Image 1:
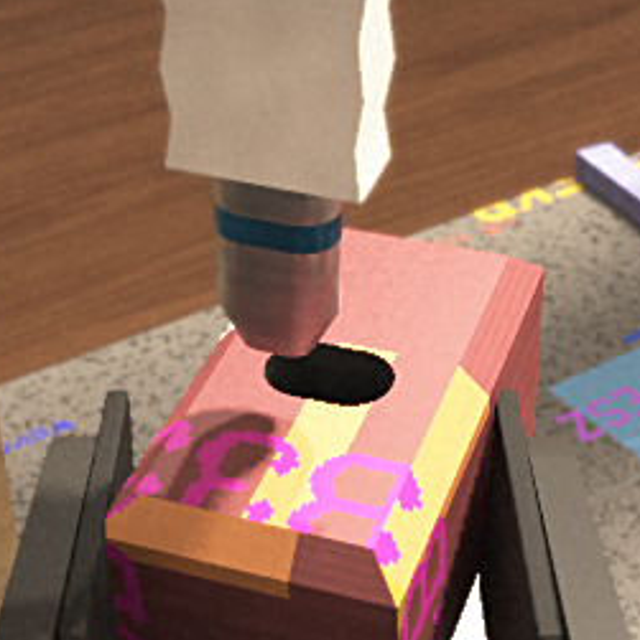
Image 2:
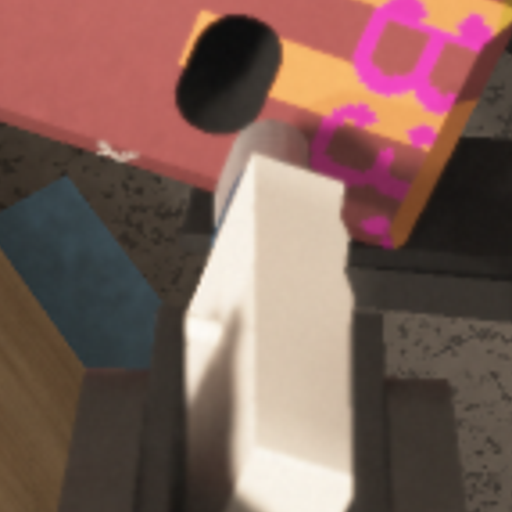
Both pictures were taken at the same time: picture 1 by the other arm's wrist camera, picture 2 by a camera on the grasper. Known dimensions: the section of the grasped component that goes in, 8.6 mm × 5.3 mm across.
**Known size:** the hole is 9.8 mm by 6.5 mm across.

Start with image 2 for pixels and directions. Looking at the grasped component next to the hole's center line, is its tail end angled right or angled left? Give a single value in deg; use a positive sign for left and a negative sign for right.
+1
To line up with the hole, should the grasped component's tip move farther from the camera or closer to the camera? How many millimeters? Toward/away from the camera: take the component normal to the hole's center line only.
3.5 mm closer
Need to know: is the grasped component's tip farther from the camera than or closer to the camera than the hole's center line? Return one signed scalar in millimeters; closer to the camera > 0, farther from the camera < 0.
-3.5
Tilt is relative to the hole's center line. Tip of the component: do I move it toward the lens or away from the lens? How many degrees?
Toward the lens, 3°
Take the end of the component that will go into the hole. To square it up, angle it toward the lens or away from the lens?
Toward the lens
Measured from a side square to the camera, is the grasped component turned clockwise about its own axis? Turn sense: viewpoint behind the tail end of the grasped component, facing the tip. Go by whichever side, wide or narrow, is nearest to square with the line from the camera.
Yes
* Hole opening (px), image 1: (329, 373)
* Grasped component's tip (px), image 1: (278, 340)
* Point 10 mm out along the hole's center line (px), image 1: (323, 261)
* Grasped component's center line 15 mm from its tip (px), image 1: (277, 152)
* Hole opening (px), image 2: (228, 75)
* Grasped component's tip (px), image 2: (262, 153)
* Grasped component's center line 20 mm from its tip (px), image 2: (263, 299)
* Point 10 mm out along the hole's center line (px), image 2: (231, 146)
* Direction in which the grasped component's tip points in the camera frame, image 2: [-0.01, -0.51, 0.86]
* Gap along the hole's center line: 5.1 mm
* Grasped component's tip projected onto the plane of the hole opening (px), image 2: (259, 117)
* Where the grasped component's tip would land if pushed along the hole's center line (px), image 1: (283, 395)
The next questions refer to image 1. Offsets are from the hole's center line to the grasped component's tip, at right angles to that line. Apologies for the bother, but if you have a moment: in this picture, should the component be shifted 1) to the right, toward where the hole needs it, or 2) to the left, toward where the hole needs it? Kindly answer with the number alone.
1
